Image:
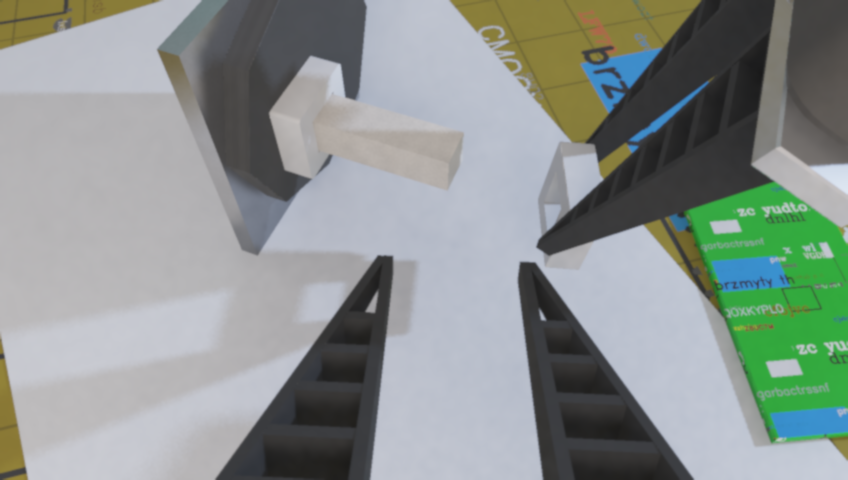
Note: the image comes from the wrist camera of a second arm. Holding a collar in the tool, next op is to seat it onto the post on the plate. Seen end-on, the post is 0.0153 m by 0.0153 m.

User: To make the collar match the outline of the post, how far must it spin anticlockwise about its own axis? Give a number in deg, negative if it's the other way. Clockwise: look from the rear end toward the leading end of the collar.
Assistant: 4
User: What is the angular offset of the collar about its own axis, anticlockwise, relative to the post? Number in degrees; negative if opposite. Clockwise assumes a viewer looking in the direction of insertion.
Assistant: -4
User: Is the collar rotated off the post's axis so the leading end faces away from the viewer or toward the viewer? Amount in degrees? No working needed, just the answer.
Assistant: 18 deg toward
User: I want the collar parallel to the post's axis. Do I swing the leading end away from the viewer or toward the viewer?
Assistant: away
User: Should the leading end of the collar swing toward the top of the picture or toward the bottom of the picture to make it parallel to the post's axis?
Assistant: up
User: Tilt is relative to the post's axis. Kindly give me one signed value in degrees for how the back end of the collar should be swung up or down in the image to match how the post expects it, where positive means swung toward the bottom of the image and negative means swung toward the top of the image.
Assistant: +12°
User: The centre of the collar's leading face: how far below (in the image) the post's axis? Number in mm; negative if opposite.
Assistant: 4.6
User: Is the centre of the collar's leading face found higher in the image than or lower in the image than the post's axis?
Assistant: lower
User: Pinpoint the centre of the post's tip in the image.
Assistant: [455, 161]
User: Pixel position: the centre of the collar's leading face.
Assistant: [552, 205]
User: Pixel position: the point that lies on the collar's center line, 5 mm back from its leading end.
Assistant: [566, 206]
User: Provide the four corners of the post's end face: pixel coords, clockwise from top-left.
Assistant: [464, 132], [462, 160], [447, 190], [448, 163]
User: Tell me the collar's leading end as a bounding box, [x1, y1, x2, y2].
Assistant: [537, 139, 569, 269]
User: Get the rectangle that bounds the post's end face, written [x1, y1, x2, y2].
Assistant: [447, 132, 464, 190]
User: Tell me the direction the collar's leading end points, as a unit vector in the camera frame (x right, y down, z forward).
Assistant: [-0.99, -0.08, -0.07]
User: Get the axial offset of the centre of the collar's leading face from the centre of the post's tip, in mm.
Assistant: 37.1
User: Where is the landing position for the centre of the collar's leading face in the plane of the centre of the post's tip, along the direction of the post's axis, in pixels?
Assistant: [451, 174]
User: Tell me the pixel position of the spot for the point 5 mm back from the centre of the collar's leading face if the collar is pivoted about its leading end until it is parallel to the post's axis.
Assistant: [566, 209]
